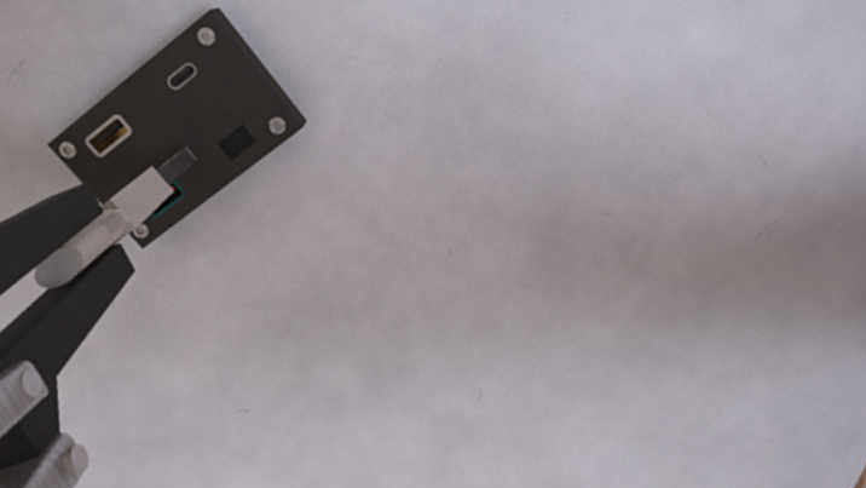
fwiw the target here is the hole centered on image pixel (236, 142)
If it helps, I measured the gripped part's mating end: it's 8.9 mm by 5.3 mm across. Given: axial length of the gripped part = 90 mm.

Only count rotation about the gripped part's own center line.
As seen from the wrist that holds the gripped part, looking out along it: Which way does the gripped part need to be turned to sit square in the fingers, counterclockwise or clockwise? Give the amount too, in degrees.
15.4° clockwise
